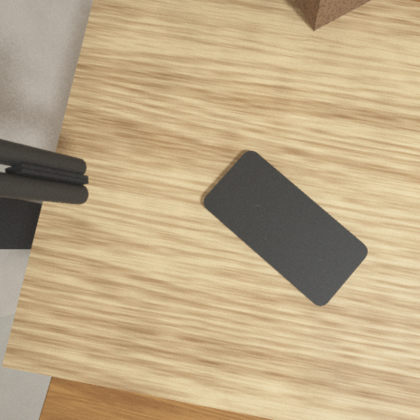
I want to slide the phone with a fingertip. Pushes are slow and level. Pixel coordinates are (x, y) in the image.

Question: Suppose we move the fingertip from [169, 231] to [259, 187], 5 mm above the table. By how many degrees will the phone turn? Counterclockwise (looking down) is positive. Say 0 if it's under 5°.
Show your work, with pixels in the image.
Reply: In the image, it goes mostly right.
The center of mass is at [284, 226].
The push's line passes above the center of mass.
Pushing right, above the center of mass, turns it clockwise.
Answer: -26
